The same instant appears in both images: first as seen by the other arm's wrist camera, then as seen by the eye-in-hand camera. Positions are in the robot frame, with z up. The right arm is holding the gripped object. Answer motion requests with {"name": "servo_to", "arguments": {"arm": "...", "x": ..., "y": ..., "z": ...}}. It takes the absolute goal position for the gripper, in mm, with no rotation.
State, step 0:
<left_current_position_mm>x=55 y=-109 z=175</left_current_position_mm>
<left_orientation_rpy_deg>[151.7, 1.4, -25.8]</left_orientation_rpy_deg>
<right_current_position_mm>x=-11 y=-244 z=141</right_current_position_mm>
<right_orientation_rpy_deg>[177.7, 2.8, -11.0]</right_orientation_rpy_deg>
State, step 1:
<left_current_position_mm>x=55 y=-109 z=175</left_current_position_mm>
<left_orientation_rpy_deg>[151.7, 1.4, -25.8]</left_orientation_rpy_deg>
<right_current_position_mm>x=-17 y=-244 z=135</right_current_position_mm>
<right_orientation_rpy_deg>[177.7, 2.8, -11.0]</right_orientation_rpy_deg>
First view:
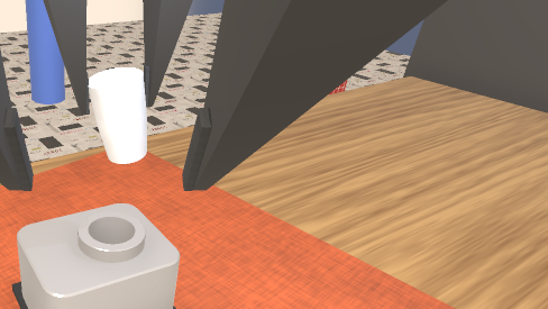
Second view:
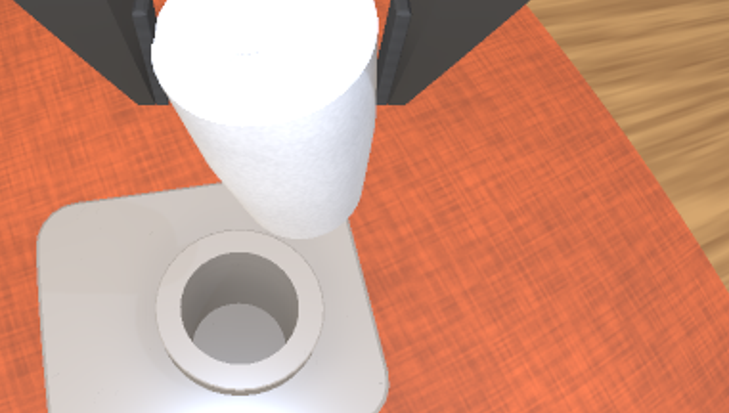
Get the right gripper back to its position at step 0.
{"name": "servo_to", "arguments": {"arm": "right", "x": -11, "y": -244, "z": 141}}
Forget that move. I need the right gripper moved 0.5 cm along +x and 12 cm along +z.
{"name": "servo_to", "arguments": {"arm": "right", "x": -12, "y": -244, "z": 255}}
